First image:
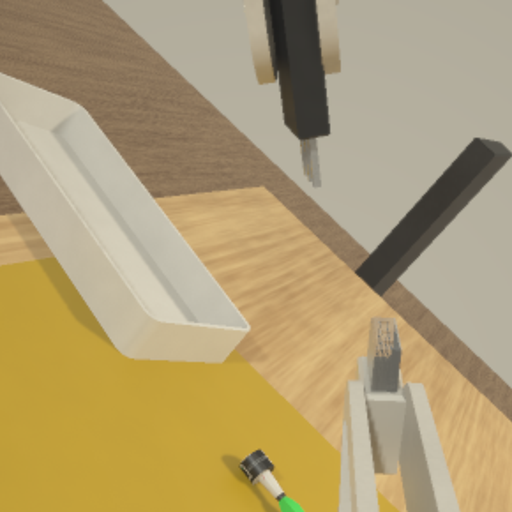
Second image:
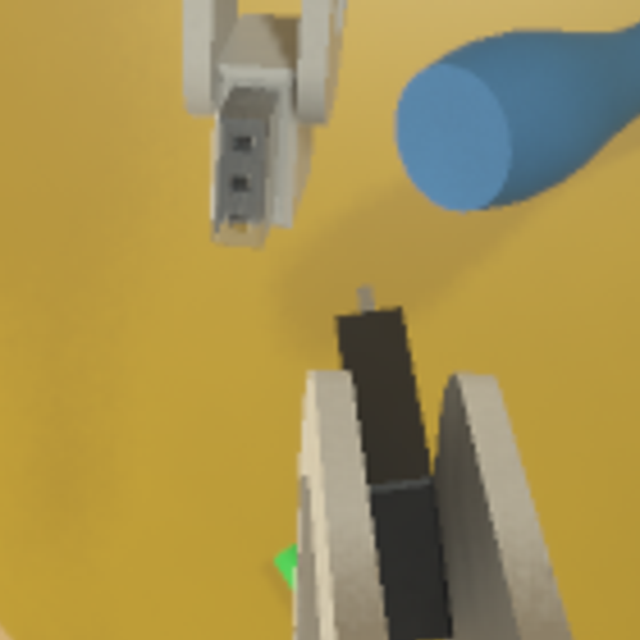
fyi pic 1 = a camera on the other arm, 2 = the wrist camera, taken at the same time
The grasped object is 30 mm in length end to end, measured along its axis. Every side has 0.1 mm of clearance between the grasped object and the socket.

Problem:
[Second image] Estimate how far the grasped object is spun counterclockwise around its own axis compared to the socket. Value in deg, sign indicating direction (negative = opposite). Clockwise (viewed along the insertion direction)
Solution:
11
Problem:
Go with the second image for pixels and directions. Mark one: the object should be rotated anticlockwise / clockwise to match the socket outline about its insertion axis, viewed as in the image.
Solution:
clockwise
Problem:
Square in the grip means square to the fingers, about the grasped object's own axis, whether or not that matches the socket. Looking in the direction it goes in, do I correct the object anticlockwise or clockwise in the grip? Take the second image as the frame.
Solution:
clockwise
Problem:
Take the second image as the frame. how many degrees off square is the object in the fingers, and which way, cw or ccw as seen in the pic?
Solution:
11° ccw
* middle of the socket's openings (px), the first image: (385, 331)
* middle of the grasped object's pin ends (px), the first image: (312, 180)
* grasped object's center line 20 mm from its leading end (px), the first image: (295, 30)
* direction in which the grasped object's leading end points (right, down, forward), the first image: [0.15, 0.84, 0.52]
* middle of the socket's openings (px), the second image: (239, 185)
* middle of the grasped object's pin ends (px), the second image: (371, 336)
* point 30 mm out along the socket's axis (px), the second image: (176, 345)
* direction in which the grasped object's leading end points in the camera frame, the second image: [0.05, -0.52, 0.85]
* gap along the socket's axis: 23.6 mm
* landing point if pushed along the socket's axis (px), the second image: (397, 210)
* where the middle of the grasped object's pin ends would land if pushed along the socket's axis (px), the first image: (305, 325)
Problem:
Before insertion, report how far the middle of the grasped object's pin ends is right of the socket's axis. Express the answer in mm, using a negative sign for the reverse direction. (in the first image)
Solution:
-13.0
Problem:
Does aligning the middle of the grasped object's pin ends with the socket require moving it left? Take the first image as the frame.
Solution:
no
